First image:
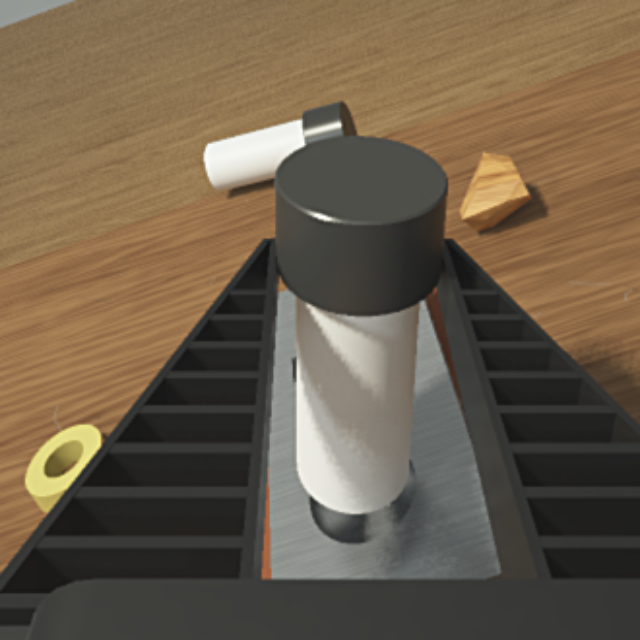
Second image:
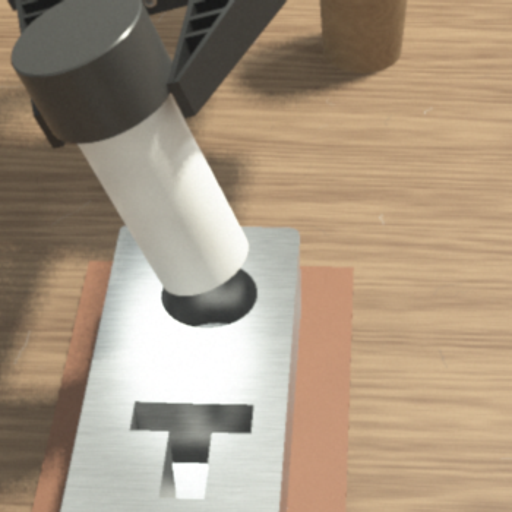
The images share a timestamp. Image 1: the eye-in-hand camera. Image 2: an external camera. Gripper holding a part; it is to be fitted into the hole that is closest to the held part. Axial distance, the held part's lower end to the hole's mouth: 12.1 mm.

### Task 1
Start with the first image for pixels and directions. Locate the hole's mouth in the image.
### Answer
[362, 488]
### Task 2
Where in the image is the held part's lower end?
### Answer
[352, 461]
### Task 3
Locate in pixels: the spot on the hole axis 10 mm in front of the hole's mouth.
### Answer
[350, 462]
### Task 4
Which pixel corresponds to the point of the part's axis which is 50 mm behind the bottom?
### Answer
[357, 304]
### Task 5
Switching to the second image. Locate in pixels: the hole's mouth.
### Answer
[209, 294]
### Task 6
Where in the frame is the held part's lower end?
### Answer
[203, 261]
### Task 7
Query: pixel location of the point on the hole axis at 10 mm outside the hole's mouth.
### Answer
[207, 270]
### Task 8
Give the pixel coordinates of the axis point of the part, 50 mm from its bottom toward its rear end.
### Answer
[132, 132]
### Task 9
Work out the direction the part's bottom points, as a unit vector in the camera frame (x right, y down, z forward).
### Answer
[0.34, 0.67, 0.66]
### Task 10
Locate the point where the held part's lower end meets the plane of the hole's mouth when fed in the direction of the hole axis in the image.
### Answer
[205, 290]
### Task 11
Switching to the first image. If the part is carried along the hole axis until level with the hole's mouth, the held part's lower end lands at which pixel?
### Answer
[367, 493]
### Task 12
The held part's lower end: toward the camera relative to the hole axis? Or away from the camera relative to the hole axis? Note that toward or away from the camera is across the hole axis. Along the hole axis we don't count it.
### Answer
Toward
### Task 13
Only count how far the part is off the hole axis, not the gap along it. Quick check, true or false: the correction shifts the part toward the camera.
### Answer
False
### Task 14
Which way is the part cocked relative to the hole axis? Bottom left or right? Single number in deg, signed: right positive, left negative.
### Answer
-19
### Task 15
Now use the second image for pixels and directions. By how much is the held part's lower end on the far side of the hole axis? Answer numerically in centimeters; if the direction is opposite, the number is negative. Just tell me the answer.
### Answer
+0.20
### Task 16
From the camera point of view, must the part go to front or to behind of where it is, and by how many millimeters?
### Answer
To front, 2.0 mm
